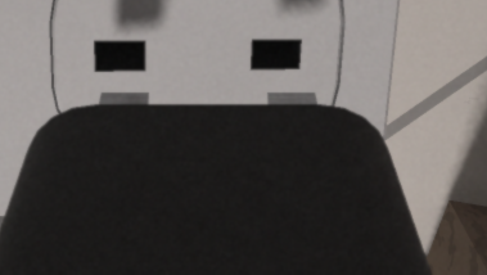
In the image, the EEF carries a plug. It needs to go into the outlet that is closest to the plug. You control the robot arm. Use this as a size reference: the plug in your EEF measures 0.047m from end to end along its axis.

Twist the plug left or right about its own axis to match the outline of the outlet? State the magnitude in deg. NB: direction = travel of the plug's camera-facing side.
2° right
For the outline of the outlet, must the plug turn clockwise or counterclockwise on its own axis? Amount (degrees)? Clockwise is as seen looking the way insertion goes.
2° clockwise
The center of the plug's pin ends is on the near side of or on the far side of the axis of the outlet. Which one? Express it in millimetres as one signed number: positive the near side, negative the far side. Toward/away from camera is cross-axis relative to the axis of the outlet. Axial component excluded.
-3.5
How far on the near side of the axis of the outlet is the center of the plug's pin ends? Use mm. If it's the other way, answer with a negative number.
-3.5
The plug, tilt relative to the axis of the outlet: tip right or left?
right
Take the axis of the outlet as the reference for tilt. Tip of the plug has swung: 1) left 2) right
2
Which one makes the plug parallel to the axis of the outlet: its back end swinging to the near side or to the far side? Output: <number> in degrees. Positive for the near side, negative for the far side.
+1
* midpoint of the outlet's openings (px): (198, 55)
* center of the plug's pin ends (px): (208, 103)
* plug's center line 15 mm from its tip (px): (208, 174)
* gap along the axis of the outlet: 7.1 mm
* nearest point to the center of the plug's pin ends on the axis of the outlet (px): (201, 81)
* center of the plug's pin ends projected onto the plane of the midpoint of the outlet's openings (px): (204, 76)
